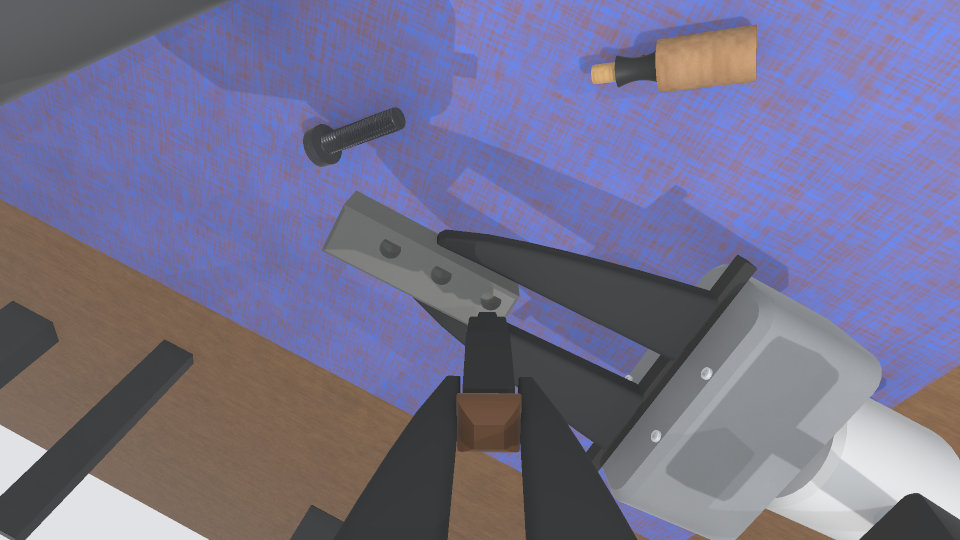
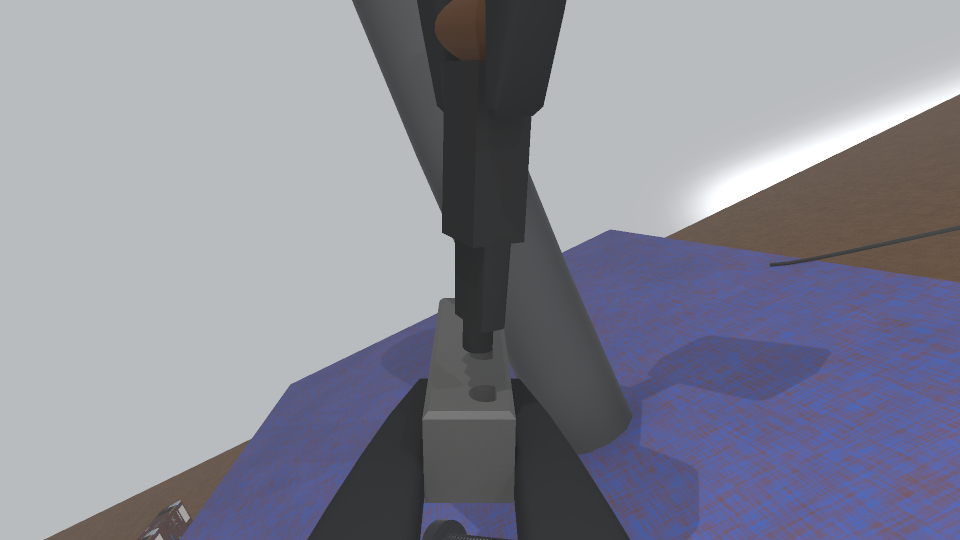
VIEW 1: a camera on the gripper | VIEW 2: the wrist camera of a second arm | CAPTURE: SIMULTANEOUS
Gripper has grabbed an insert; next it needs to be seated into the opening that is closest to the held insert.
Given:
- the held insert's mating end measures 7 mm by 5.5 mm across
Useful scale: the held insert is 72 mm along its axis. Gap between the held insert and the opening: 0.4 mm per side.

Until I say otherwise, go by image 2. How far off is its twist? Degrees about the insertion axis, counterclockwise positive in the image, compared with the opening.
+29.0

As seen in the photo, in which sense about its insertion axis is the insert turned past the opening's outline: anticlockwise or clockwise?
anticlockwise

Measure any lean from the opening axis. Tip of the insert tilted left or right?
Left

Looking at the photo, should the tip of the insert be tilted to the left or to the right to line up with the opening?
To the right.

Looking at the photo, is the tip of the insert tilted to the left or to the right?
To the left.

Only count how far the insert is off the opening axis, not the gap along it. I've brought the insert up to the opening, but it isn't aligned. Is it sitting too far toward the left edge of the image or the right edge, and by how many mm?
The left edge, 1.7 mm

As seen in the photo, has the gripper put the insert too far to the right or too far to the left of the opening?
It has put it too far to the left.
